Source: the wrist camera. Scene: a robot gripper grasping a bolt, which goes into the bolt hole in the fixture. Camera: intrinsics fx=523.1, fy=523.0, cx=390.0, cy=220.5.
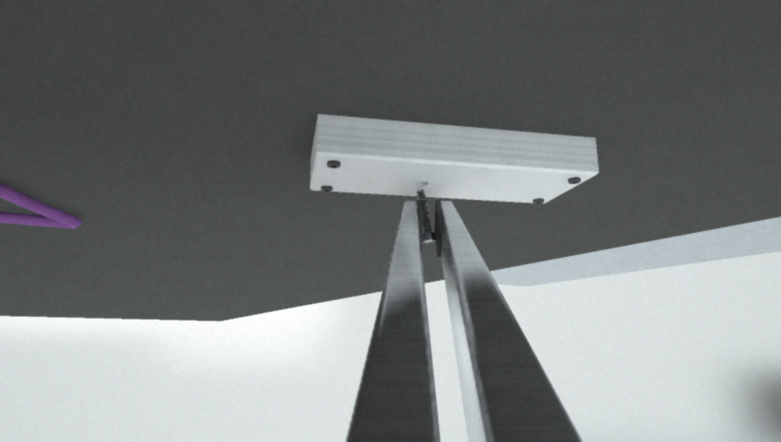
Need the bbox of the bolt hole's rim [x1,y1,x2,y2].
[415, 181, 428, 185]
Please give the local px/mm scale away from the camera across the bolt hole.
0.9
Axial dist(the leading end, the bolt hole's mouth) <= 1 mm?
Yes
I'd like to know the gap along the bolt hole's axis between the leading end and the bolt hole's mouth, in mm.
0.4
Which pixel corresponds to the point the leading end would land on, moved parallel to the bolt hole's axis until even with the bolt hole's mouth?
[420, 189]
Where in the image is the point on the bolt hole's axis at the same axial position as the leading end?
[422, 184]
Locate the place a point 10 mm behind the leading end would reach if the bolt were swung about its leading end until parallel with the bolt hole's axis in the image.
[420, 218]
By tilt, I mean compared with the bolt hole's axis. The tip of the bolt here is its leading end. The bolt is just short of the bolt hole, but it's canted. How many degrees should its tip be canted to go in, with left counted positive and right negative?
-10°
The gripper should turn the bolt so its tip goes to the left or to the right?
So the tip goes to the right.
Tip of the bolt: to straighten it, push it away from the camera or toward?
Away
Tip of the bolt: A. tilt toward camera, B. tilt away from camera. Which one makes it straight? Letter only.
B
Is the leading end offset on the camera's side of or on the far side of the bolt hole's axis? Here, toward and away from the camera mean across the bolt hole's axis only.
Far side
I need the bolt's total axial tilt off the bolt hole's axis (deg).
11
